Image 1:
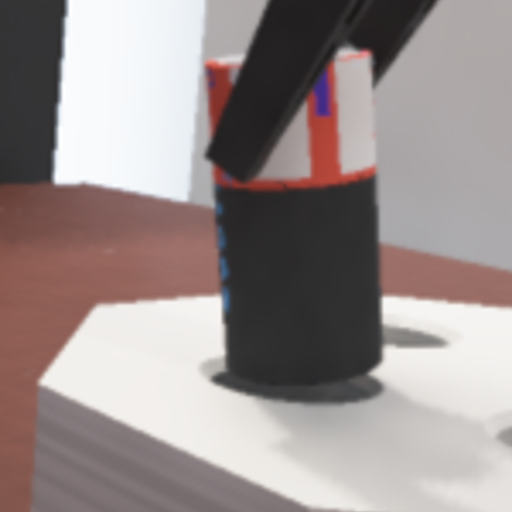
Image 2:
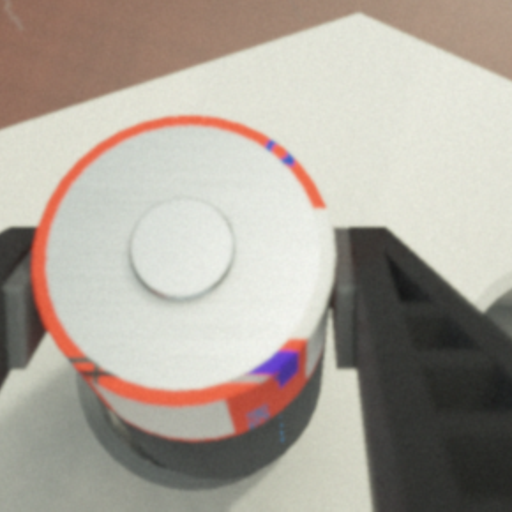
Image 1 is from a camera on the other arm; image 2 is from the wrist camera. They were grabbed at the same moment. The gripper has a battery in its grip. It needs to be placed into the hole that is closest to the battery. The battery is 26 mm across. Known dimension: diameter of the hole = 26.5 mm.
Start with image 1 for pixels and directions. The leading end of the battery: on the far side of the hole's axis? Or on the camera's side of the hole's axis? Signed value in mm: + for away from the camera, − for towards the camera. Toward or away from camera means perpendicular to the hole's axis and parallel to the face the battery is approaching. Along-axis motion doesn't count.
2.2
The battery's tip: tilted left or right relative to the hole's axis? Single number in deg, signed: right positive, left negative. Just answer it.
9
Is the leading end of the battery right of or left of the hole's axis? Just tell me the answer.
Right
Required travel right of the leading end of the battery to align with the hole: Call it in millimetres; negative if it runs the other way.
-1.9
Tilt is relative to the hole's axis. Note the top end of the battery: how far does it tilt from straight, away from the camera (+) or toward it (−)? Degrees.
-3°
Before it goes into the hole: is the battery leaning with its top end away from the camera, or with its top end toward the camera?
toward
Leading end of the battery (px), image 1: (304, 363)
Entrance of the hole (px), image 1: (291, 377)
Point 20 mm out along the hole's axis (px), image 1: (304, 256)
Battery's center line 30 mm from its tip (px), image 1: (294, 181)
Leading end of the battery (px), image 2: (219, 371)
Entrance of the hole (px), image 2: (197, 364)
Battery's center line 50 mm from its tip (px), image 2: (183, 250)
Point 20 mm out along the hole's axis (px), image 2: (201, 348)
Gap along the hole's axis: 2.1 mm
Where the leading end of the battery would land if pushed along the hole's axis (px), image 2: (218, 372)
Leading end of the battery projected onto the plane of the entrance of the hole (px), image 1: (303, 375)
